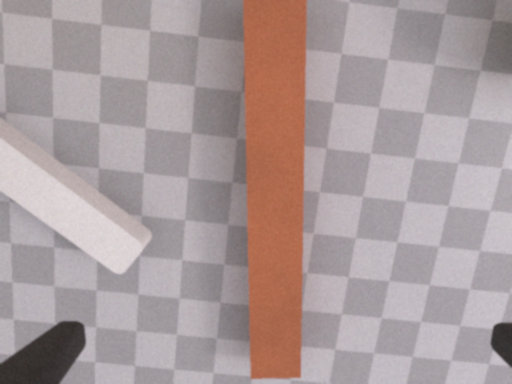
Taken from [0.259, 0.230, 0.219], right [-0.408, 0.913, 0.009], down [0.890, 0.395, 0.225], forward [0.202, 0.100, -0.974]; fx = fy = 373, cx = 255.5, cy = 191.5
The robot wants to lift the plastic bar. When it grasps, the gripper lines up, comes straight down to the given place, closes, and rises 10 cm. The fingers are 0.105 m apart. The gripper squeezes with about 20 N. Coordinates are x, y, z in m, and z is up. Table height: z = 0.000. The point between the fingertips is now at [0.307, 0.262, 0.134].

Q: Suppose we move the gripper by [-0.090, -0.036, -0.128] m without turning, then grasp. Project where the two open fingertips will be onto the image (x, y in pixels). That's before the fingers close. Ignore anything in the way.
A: [179, 29] and [376, 31]

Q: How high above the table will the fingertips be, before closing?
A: 0.006 m

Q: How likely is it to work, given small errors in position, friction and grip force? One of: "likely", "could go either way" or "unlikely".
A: likely

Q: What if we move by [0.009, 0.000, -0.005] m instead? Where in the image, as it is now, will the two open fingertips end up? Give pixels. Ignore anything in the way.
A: [82, 350] and [463, 351]

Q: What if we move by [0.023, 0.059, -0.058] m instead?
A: [255, 345] and [494, 346]

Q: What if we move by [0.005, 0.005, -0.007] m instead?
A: [109, 338] and [482, 339]

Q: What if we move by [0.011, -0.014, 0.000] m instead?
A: [18, 349] and [422, 349]

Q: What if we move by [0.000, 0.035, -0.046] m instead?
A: [223, 295] and [494, 296]
